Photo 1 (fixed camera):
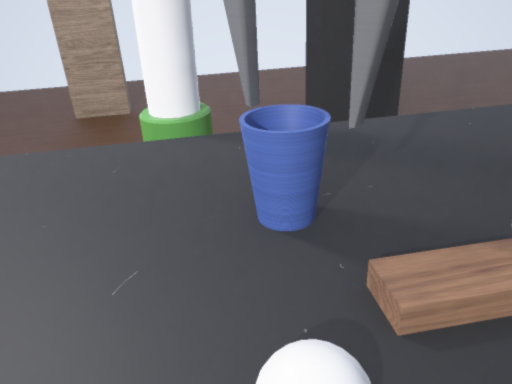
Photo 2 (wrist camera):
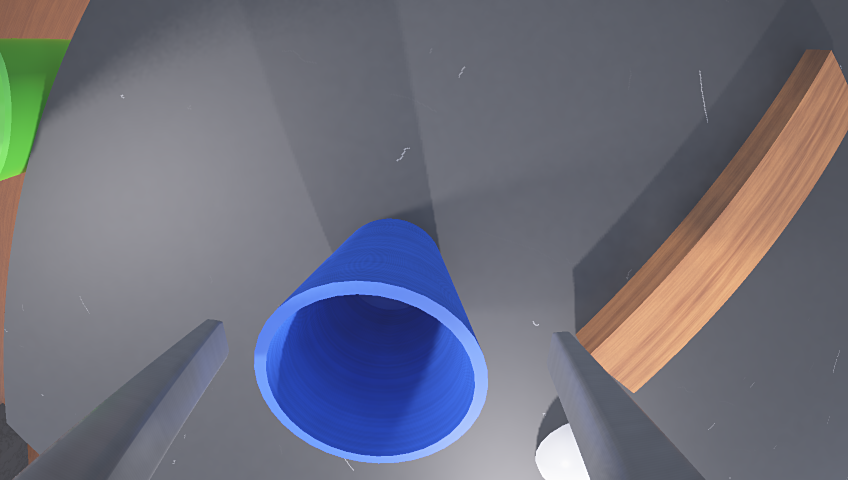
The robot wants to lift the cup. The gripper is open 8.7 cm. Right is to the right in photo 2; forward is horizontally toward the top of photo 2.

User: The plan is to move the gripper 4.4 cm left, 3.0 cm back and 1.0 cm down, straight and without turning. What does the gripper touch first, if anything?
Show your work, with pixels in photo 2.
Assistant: Path of the gripper's tip: [382, 347] to [258, 397]
Height above the table: 8.0 cm to 6.9 cm
After 2.1 cm, a finger hits the cup at [483, 401].
Answer: The cup
